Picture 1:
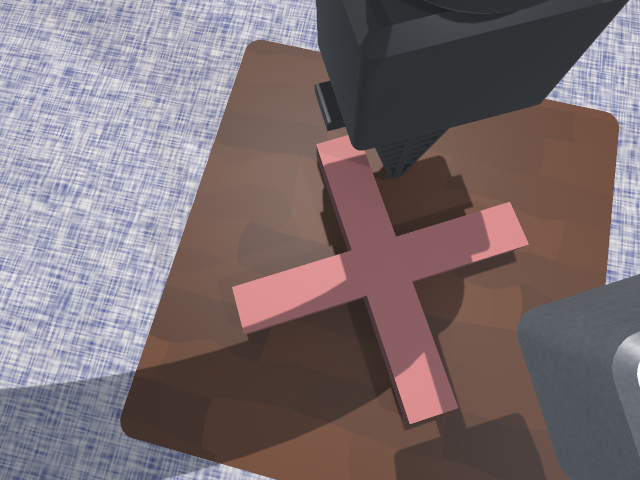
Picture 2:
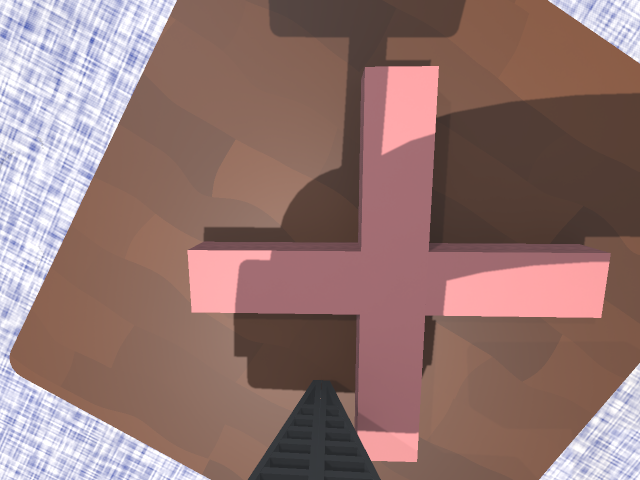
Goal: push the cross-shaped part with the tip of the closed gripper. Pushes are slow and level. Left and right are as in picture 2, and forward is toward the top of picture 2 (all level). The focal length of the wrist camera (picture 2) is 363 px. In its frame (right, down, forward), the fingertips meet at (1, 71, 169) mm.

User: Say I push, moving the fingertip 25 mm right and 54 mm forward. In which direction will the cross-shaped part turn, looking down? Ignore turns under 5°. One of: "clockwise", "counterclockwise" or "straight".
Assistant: straight
